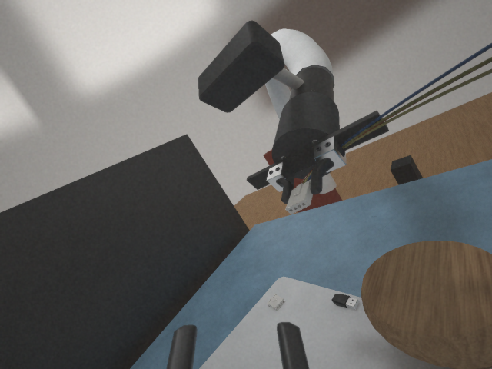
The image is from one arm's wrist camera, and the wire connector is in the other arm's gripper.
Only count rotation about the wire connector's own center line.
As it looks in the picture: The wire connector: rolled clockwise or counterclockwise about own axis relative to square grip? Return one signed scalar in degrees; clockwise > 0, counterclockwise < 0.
-8
